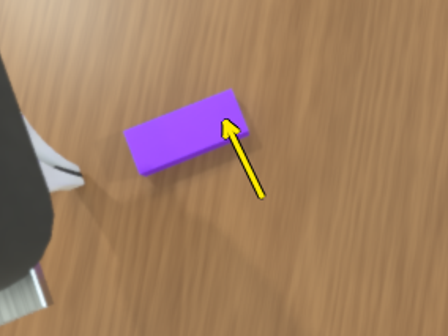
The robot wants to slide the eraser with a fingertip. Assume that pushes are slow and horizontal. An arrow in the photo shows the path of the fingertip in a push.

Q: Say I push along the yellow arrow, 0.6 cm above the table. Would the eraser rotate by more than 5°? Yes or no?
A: Yes
